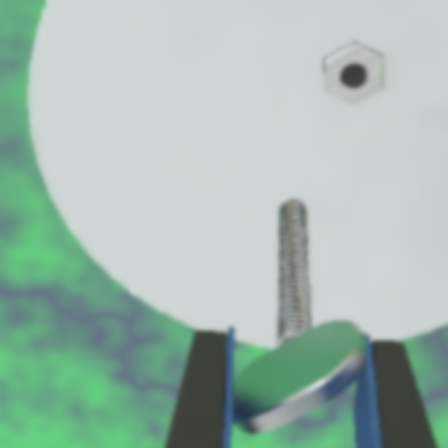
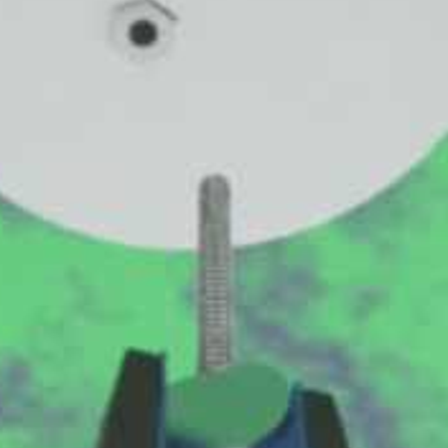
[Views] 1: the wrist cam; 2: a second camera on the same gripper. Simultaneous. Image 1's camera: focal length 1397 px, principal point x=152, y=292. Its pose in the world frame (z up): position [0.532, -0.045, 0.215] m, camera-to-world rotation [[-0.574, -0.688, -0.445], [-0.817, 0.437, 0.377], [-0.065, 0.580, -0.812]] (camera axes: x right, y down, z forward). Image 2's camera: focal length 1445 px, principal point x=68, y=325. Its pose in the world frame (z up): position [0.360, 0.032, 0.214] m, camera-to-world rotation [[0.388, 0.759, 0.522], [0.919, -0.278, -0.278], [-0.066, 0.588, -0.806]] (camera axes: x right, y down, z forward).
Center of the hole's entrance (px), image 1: x=353, y=76
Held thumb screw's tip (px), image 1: x=292, y=210
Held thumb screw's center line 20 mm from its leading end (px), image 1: x=294, y=284
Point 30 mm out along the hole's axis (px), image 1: x=365, y=176
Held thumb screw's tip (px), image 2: x=214, y=185
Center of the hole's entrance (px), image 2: x=143, y=33
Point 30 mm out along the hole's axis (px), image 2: x=137, y=133
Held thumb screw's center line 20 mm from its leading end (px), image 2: x=214, y=291
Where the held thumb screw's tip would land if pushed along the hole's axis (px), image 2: x=210, y=47
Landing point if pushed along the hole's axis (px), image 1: x=288, y=75

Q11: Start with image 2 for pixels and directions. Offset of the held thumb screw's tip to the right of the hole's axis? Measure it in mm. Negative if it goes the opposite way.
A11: 9.8

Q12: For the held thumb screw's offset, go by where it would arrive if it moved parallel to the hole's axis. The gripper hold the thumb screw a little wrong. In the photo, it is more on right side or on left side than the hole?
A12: Right side

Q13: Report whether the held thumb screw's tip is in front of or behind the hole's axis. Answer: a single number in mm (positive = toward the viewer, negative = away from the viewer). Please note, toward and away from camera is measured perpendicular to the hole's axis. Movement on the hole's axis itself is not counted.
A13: -2.2

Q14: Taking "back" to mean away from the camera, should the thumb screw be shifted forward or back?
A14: forward

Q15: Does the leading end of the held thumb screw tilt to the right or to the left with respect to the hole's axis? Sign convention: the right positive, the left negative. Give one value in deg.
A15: 0.7

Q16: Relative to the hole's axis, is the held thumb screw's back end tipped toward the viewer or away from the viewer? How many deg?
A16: Away, 6.3°

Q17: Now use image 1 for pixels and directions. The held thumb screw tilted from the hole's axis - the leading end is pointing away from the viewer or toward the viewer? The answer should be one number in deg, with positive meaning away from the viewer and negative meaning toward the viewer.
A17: 6.3

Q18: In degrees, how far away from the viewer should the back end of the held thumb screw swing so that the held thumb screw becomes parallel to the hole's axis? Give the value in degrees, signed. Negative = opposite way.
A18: 6.3

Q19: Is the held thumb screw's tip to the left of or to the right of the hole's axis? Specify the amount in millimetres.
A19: Left, 9.9 mm

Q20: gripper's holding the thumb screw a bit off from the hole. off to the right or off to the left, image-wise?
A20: to the left
